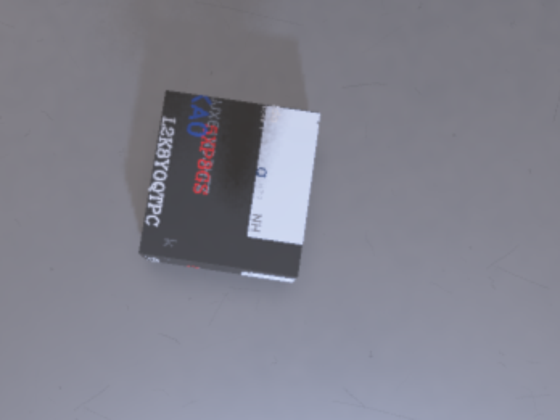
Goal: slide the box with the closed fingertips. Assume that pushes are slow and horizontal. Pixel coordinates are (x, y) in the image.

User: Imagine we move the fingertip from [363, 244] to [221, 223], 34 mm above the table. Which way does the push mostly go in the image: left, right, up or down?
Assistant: left

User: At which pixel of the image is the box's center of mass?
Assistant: [230, 188]

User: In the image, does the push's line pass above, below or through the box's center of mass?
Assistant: Below it

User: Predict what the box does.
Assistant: It slides, and turns clockwise by about 30° (seen from above).
